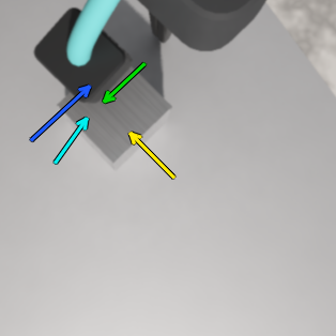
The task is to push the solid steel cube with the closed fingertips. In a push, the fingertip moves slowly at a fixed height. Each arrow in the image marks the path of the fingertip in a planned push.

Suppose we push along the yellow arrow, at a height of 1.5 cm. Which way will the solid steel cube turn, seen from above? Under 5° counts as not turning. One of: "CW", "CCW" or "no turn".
no turn
